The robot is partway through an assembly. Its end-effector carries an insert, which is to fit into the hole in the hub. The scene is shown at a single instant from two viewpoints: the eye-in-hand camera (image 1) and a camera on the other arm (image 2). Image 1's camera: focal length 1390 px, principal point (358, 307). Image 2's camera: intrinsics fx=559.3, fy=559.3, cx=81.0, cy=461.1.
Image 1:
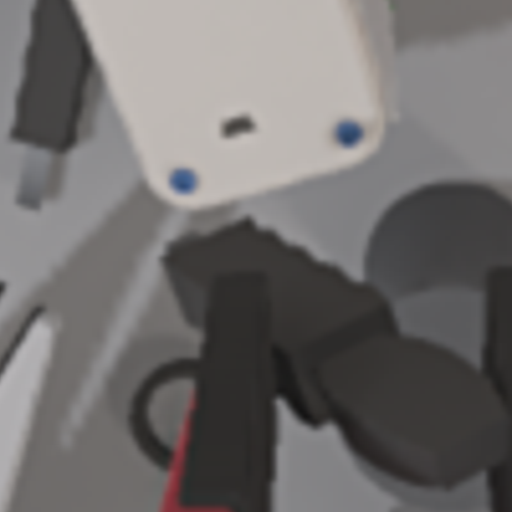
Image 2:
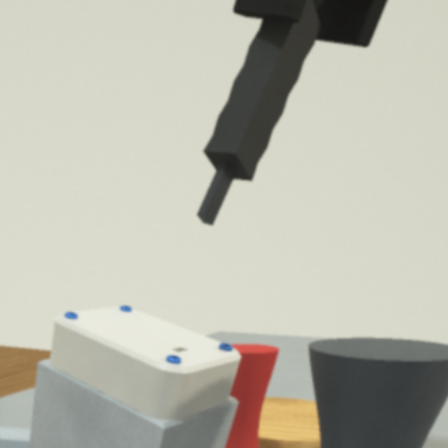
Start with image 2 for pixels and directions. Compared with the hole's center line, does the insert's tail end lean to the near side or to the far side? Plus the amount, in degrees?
far side, 25 degrees
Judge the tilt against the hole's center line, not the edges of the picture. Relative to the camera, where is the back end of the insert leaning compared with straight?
Away from the camera
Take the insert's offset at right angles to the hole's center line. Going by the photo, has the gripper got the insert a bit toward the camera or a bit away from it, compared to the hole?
A bit toward the camera, 4.7 mm.
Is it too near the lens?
Yes
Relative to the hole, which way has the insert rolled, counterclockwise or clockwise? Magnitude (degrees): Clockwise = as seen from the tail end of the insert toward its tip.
Hard to tell from this view: somewhere between 7 degrees clockwise and 22 degrees counterclockwise. I'd look again from closer, or from another side.
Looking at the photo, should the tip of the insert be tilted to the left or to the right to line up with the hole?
To the right.
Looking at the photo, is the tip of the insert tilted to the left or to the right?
To the left.
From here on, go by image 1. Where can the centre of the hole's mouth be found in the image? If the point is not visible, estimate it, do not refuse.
(237, 126)
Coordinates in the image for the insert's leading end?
(182, 245)
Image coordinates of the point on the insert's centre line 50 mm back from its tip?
(348, 362)
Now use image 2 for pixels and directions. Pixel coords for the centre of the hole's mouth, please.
(179, 349)
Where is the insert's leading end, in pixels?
(204, 220)
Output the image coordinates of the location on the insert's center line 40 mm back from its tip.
(277, 56)
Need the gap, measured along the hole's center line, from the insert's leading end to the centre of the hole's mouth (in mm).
33.8 mm
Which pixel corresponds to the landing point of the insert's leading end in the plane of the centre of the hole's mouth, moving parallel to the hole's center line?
(173, 353)
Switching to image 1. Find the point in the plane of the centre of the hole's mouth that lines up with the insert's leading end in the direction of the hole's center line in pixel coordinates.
(209, 144)
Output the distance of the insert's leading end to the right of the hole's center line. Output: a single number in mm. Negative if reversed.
-3.2
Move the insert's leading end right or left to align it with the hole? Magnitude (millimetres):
right, 3.2 mm
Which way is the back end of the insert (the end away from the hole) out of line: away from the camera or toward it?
Toward it
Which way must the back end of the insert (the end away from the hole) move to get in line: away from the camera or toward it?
Away from the camera
